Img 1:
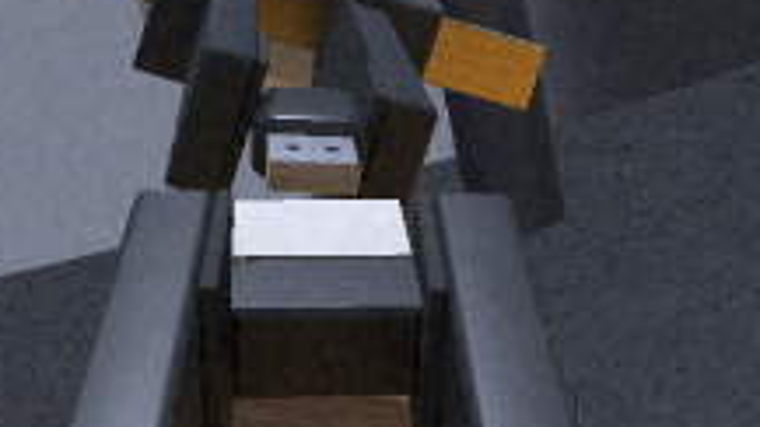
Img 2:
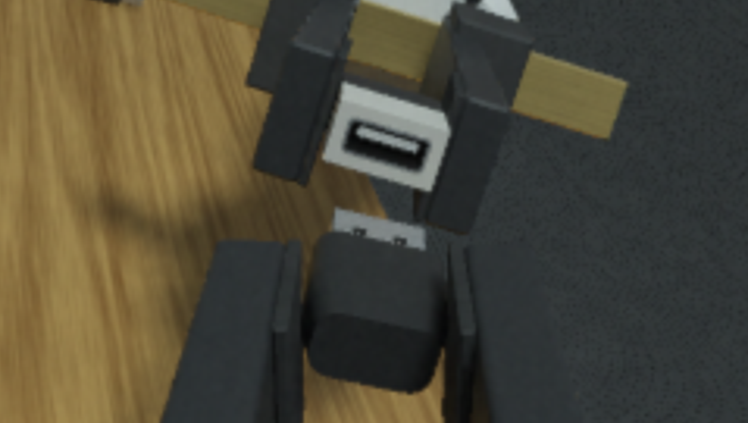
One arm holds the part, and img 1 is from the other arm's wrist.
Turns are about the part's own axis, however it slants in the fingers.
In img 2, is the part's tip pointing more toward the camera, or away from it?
Away
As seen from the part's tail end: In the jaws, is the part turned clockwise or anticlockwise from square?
Clockwise
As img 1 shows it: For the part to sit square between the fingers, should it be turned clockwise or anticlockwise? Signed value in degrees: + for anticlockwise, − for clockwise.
-14
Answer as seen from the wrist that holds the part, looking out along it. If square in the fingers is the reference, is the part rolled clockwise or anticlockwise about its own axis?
Clockwise
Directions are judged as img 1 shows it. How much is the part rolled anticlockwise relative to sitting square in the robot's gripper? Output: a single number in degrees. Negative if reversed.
14
